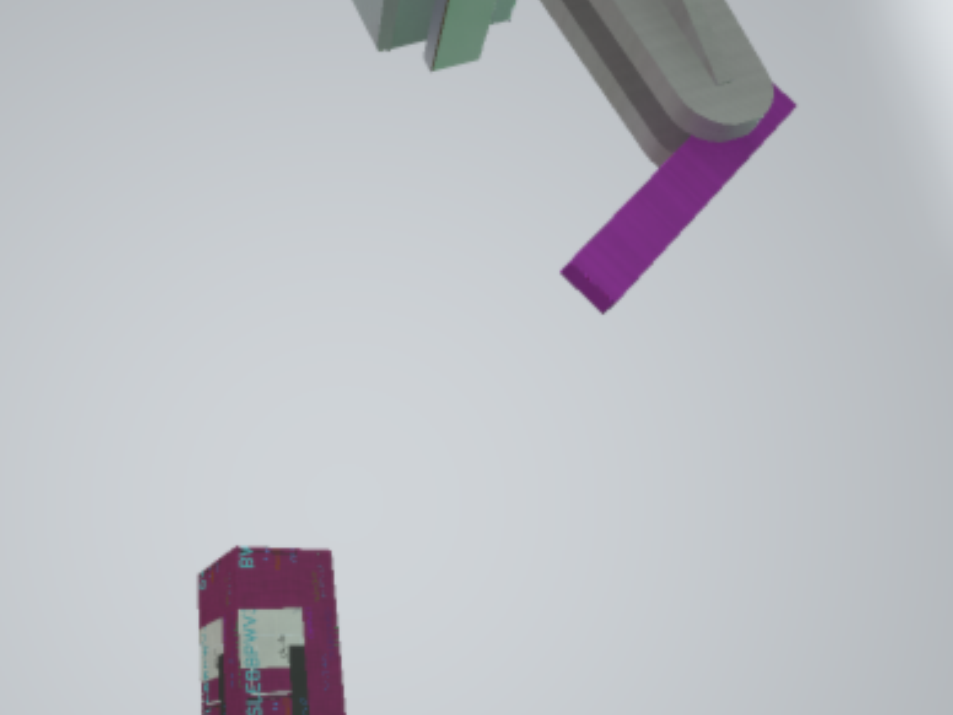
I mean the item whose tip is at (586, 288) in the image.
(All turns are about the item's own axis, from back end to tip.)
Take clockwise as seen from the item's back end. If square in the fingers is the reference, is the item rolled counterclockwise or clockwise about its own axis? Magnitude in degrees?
8.4 degrees counterclockwise

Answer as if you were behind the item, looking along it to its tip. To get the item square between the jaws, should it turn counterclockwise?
No
